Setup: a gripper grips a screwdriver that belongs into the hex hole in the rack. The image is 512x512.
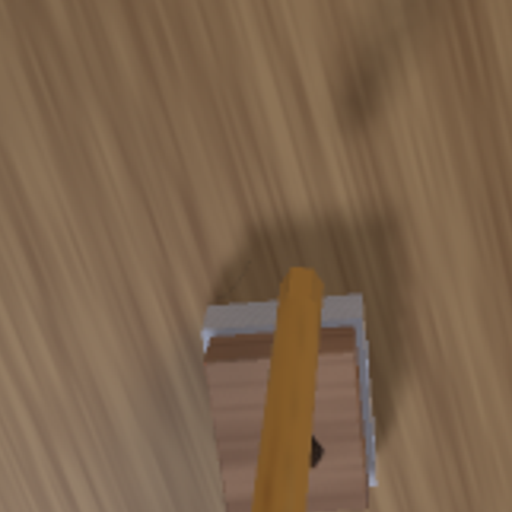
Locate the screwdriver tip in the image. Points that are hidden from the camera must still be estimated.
x=302, y=282
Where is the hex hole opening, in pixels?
x=302, y=452
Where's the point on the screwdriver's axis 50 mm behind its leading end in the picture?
x=282, y=475
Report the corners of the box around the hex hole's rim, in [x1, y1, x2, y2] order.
[282, 435, 323, 469]
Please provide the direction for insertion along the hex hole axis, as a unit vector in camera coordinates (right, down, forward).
[0.08, -0.48, 0.88]
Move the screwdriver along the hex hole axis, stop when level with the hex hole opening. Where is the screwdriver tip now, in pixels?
x=303, y=274
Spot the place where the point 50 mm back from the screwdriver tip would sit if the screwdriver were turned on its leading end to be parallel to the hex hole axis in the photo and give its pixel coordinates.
x=284, y=428
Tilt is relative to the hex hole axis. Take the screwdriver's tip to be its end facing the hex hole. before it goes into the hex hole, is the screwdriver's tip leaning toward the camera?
yes
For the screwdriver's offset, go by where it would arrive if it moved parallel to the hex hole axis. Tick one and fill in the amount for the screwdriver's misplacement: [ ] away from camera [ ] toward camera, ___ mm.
Toward camera, 33.6 mm
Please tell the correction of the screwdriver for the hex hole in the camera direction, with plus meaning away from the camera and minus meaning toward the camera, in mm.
+33.6 mm
